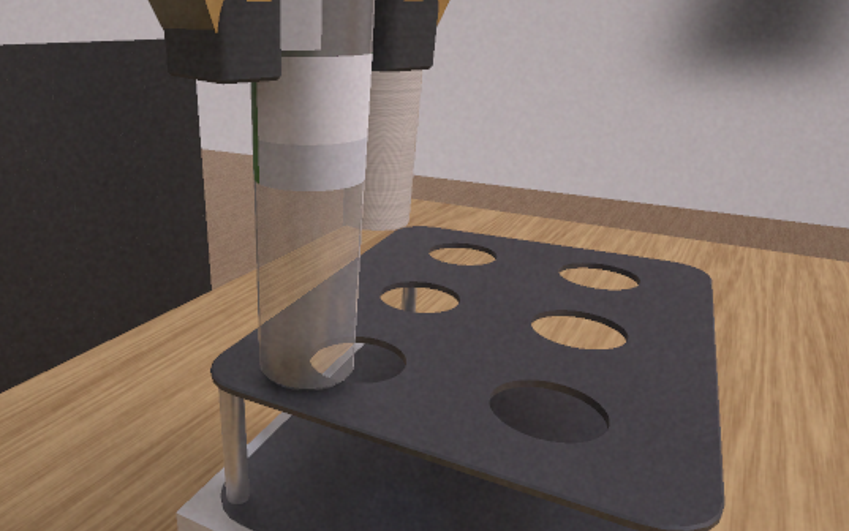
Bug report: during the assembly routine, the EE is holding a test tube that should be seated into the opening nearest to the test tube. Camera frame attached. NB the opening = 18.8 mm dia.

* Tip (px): (306, 367)
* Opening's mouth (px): (357, 358)
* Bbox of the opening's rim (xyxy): [309, 336, 406, 383]
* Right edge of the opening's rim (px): (406, 359)
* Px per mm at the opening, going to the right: 5.1
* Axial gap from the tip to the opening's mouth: 0.6 mm
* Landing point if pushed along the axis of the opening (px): (306, 370)
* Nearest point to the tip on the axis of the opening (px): (357, 355)
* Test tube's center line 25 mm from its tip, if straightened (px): (307, 240)
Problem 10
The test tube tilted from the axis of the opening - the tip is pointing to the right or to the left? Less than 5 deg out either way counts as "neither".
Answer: neither
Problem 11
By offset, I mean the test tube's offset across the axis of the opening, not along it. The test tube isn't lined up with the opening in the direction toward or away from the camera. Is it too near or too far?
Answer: Too near
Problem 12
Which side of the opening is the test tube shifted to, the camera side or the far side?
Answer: The camera side, 5.3 mm.
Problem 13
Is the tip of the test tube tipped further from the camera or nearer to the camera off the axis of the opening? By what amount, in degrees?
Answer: 1 deg further
